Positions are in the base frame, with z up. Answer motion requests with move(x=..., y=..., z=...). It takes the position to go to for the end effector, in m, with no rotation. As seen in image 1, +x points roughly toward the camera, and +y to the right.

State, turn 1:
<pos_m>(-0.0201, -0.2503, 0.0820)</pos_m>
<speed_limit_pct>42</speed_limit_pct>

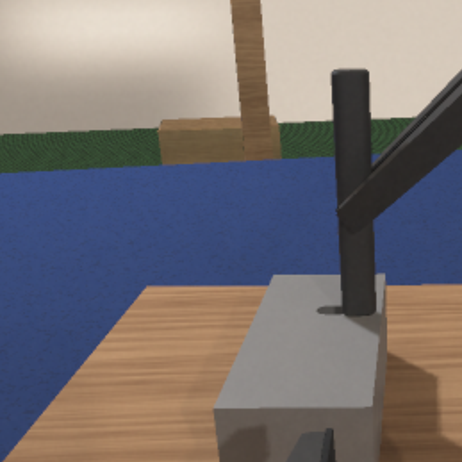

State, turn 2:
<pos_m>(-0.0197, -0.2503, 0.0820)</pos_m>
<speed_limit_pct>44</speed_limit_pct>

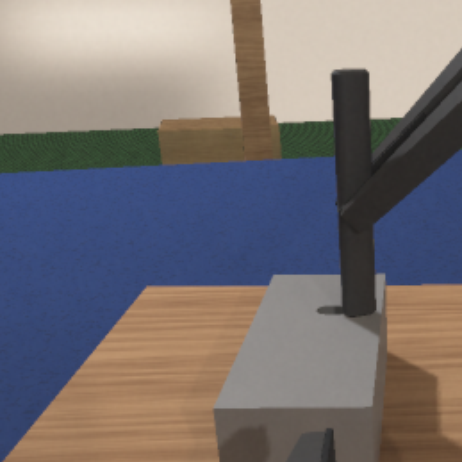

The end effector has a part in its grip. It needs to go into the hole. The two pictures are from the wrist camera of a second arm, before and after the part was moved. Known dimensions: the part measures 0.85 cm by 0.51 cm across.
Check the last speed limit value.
44%
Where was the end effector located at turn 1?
(-0.0201, -0.2503, 0.0820)
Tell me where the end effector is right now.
(-0.0197, -0.2503, 0.0820)
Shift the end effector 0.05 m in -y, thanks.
move(x=-0.0197, y=-0.3003, z=0.0820)
